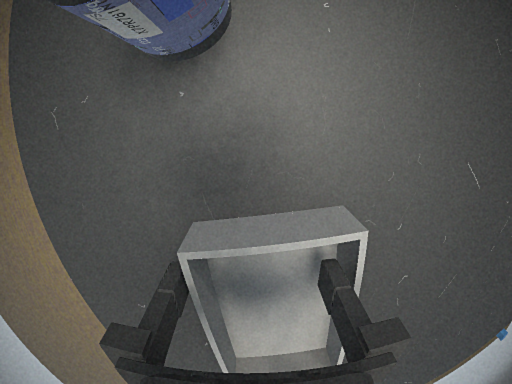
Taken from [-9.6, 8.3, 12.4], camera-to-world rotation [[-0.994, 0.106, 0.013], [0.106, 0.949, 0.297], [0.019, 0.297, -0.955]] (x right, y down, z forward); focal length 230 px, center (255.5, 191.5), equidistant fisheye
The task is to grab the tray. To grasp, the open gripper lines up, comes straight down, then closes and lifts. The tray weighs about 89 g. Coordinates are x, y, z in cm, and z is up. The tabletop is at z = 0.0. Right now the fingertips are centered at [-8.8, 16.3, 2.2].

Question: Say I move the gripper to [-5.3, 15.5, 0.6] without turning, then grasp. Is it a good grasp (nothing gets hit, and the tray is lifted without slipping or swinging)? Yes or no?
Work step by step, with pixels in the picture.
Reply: Open fingertips: [141, 250] and [254, 253]
Their height above the table: 0.6 cm
Way in: clear.
The fingers overlap it by 2.9 cm from their tips.
Width at the pads: 0.5 cm
Once gripped, the pads press on it head-on.
Weight: about 89 g
Center of mass: [278, 314], 7.0 cm horizontally from the middle of where it's gripped
The pads can hold that.
Answer: Yes

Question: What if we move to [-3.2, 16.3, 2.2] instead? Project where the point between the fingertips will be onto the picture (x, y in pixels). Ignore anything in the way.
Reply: [159, 280]
